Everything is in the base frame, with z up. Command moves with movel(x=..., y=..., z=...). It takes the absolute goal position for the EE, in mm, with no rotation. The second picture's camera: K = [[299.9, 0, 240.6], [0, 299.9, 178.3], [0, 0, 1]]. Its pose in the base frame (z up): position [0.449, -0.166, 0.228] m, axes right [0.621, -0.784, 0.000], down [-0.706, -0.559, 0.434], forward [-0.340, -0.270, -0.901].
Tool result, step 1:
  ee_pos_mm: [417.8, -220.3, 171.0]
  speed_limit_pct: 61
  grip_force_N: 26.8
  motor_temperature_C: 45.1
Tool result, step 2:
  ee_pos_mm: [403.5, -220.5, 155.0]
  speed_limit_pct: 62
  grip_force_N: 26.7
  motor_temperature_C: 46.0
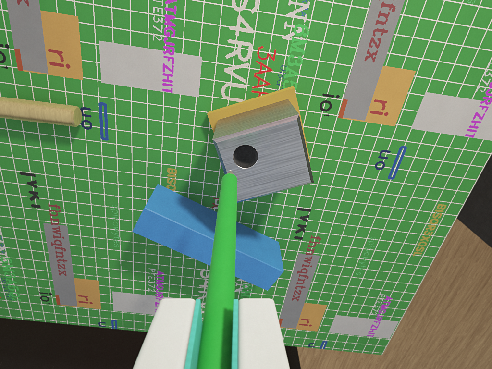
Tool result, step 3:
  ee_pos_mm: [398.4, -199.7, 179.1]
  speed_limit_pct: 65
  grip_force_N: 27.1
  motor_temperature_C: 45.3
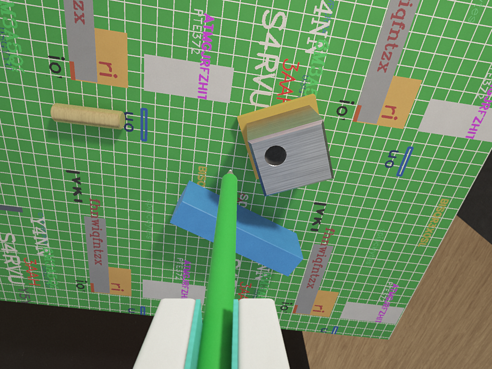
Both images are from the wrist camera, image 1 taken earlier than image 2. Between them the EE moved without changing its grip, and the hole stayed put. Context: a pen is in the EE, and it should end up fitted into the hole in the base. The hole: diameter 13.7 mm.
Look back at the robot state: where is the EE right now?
[398.4, -199.7, 179.1]
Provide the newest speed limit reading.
65%
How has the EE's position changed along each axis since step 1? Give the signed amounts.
[-19.4, 20.6, 8.1]
